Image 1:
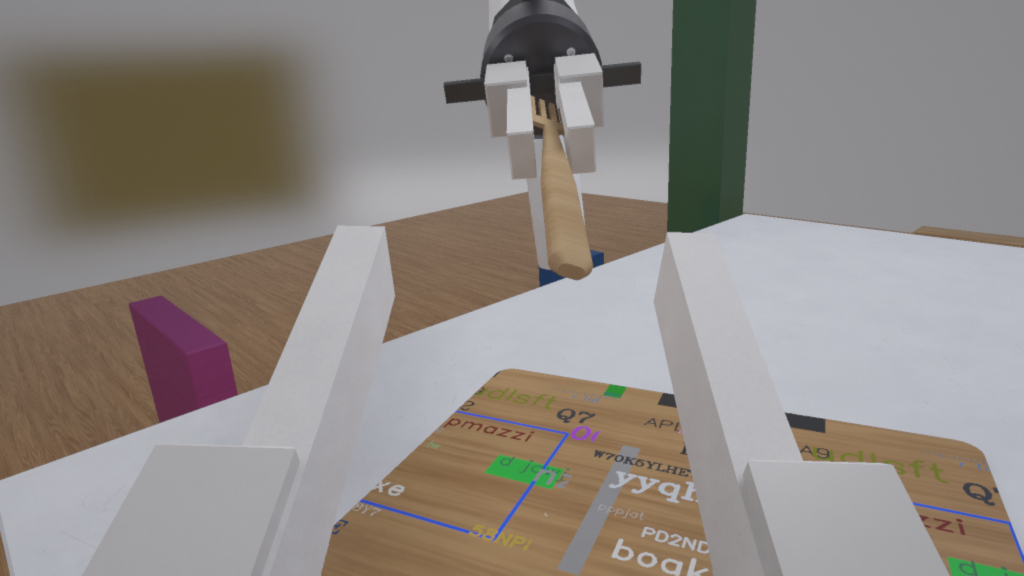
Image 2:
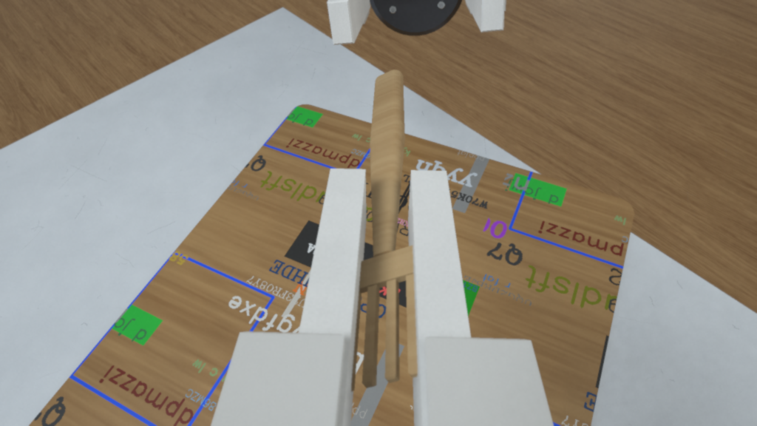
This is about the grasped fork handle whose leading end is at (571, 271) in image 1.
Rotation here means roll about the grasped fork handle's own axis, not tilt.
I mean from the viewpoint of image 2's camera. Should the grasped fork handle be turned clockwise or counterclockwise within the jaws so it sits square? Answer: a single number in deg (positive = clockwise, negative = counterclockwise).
25
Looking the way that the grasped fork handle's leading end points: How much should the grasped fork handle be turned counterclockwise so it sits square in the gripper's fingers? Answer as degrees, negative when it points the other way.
-25
